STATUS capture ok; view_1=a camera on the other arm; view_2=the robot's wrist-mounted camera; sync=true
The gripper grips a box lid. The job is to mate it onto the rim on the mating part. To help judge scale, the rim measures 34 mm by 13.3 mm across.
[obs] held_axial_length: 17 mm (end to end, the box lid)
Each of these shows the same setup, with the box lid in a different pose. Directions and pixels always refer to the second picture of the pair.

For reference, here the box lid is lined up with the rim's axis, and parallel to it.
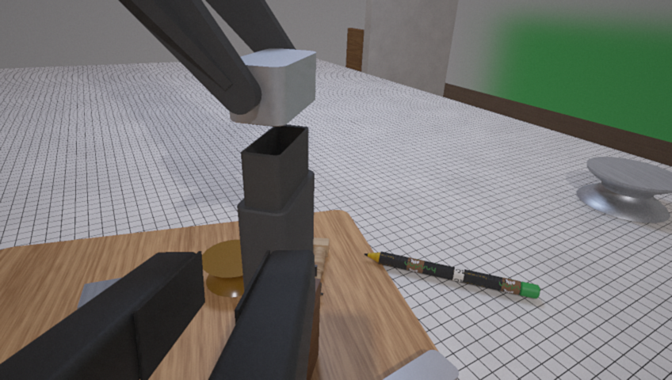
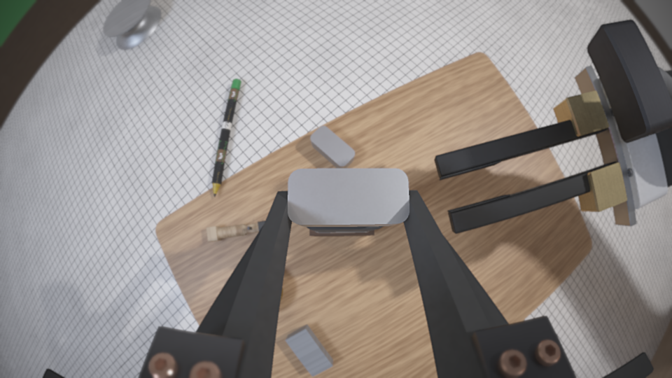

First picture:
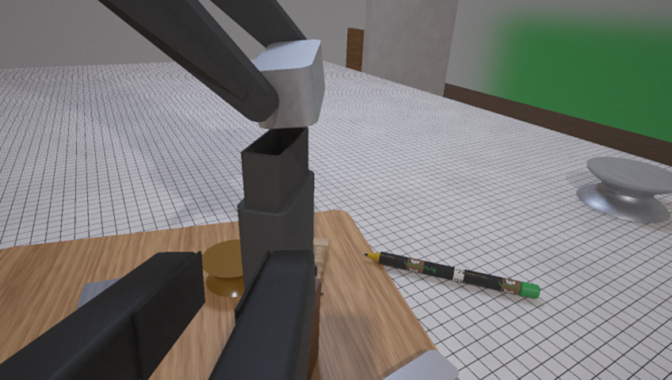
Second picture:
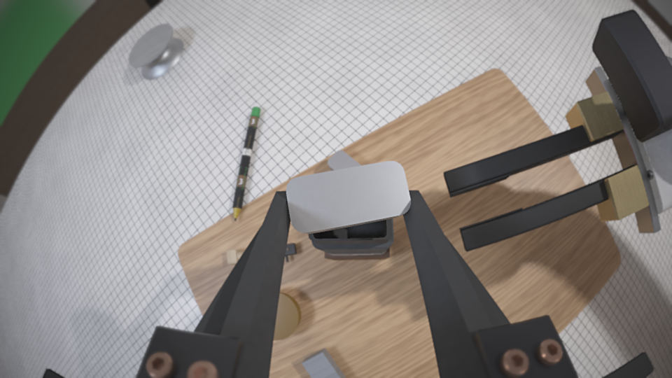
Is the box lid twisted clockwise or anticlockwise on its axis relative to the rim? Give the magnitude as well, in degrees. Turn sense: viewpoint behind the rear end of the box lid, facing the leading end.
Anticlockwise, 10°
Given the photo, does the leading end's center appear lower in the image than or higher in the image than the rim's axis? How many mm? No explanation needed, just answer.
Higher, 6.3 mm
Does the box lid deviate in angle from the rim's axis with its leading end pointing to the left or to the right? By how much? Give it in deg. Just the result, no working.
Left, 6°

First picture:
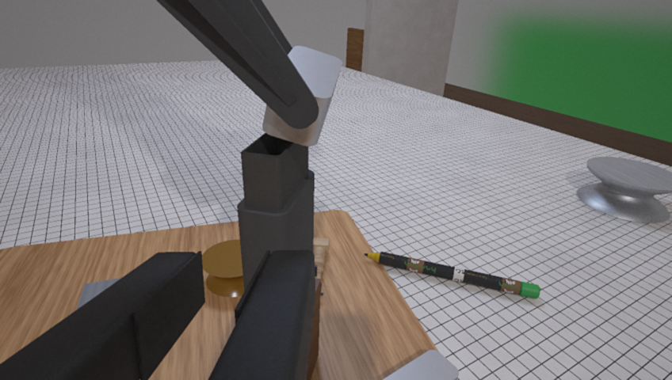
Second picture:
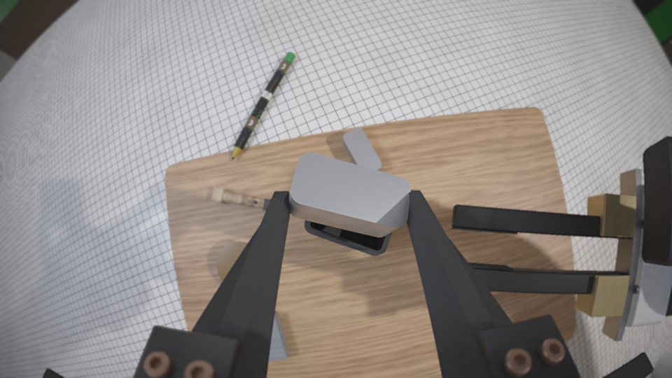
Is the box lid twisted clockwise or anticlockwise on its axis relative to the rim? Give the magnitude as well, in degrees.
Anticlockwise, 7°
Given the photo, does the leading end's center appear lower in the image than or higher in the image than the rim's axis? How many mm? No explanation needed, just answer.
Higher, 7.5 mm
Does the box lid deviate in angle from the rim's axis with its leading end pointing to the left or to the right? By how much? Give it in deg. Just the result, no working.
Left, 12°

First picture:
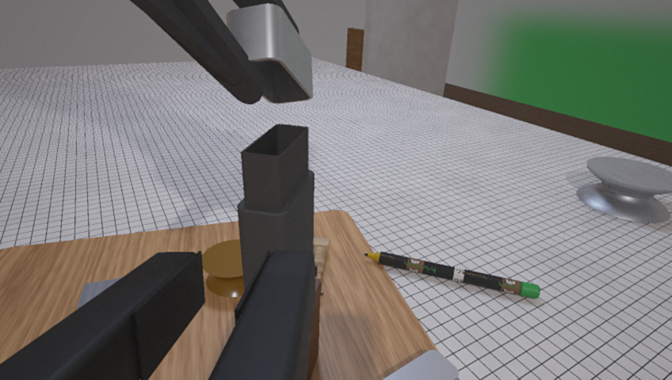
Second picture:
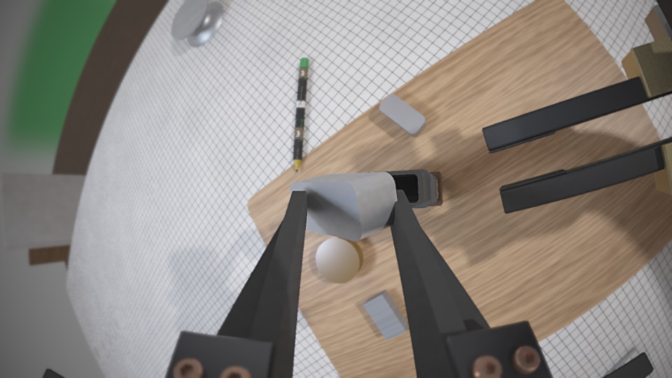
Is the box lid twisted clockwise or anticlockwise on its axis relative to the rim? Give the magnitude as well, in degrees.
0°
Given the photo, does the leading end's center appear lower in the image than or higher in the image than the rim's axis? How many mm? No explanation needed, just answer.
Lower, 2.7 mm
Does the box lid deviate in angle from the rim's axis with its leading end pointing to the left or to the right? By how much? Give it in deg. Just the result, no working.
Right, 30°

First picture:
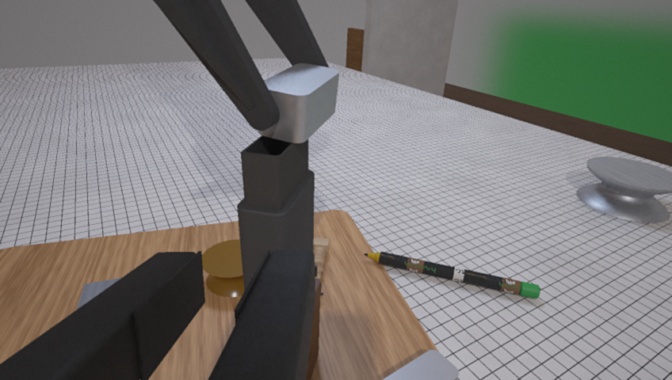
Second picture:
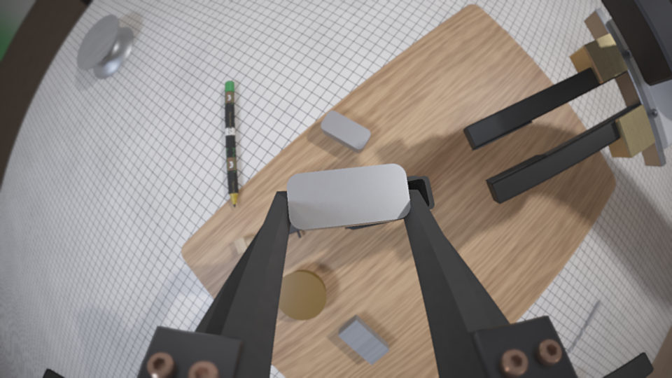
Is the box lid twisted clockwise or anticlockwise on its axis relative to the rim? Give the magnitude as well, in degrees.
Clockwise, 5°
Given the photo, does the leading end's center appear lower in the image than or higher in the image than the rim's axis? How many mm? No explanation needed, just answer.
Lower, 0.6 mm
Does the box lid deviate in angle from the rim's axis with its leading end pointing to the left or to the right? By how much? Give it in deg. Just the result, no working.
Left, 3°

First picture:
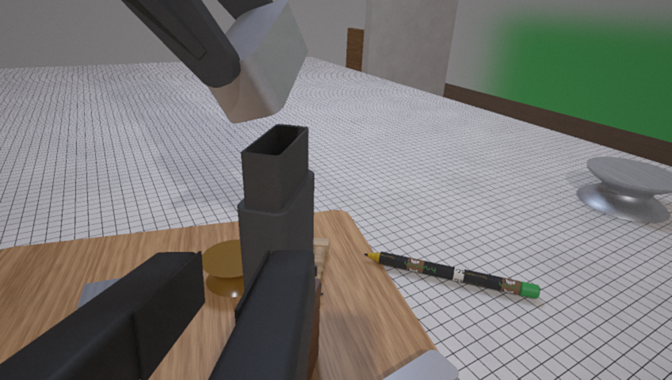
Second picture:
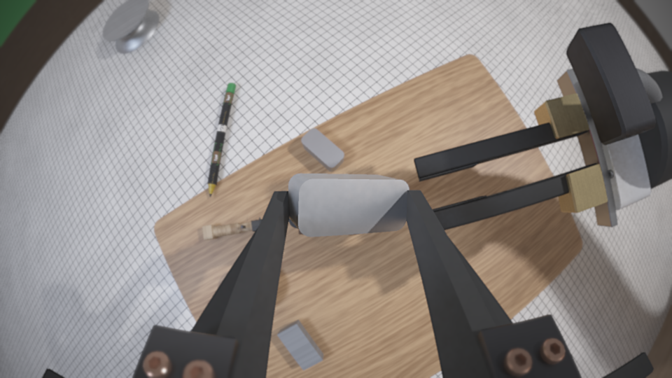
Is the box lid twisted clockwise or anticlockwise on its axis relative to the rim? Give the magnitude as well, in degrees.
0°
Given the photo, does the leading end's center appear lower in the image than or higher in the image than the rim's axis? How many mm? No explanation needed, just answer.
Higher, 0.8 mm
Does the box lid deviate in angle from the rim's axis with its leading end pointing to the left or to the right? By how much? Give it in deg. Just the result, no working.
Left, 20°
